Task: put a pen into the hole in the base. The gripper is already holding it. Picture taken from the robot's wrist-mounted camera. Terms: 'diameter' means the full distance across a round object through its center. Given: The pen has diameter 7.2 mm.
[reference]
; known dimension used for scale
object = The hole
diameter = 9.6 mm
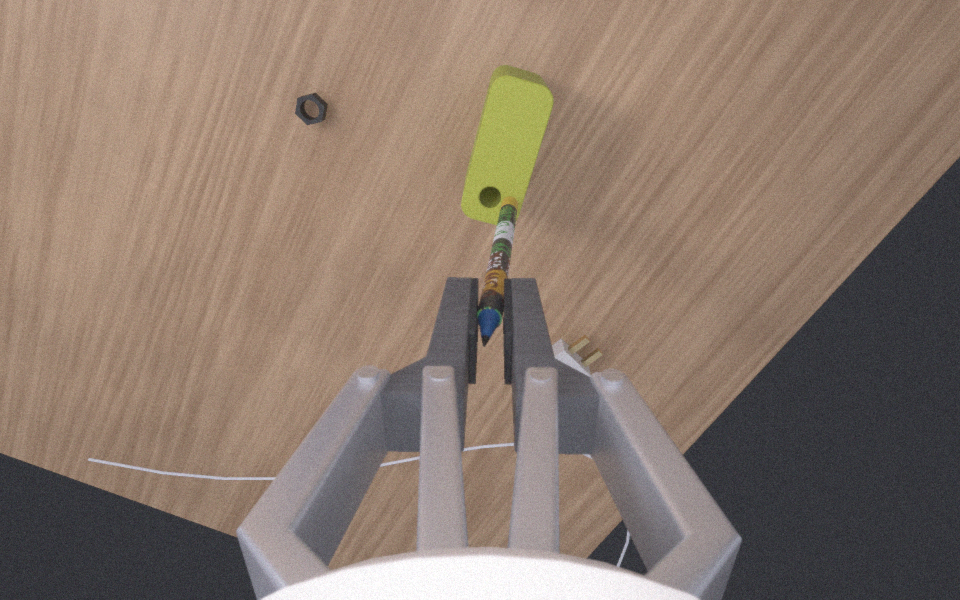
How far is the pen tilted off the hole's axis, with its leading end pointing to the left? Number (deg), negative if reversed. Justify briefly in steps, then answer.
Leading end at (510, 203)
50 mm back along its center line: (502, 246)
If it were straight, that would be at (513, 246)
The difference has a component of 11.0 px to the left
At about 2.78 px/mm, that's 11.0 / 2.78 = 4.0 mm
Its back end leans asin(4.0 / 50) = 5° that way, so its leading end points to the right
=> -5
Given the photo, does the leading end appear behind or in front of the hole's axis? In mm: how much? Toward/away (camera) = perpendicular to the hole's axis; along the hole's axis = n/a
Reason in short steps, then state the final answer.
Leading end at (510, 203), hole at (490, 197)
Gap along the axis ≈ 0.4 mm
Pushed straight in, it lands at (510, 203)
Its miss has a component of 6.2 px away from the viewer
Scale that way ≈ 2.21 px/mm
Offset = 6.2 / 2.21 = 2.8 mm
=> behind, 2.8 mm
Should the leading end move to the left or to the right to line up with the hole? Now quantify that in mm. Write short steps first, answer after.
Leading end at (510, 203), hole at (490, 197)
Gap along the axis ≈ 0.4 mm
Pushed straight in, it lands at (510, 203)
Its miss has a component of 19.6 px to the right
Scale that way ≈ 2.29 px/mm
Offset = 19.6 / 2.29 = 8.6 mm
=> left, 8.6 mm
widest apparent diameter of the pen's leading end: 12 px
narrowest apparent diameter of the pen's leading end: 11 px
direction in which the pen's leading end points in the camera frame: [0.09, -0.45, 0.89]
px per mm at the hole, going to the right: 2.3
